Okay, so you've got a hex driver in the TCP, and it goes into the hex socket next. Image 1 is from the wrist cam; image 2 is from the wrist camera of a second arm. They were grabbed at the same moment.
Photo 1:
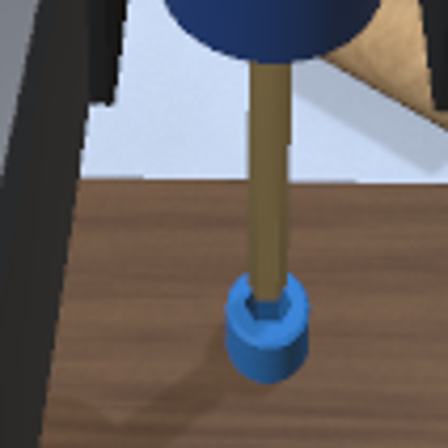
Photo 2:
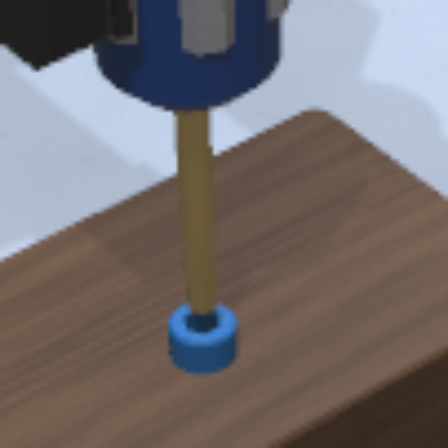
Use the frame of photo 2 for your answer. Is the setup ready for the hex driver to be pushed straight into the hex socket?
Yes. It's lined up and straight, so slide it straight in.
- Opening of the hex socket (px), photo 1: [268, 303]
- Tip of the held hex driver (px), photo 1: [267, 284]
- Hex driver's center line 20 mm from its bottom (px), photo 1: [269, 113]
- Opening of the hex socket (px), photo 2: [202, 321]
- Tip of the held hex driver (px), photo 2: [202, 305]
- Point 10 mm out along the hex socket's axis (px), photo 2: [198, 253]
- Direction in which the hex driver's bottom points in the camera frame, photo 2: [-0.01, 0.71, 0.70]
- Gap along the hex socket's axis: 2 mm
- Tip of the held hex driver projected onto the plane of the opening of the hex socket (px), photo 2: [203, 320]
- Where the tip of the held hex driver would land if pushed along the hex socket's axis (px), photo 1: [266, 303]
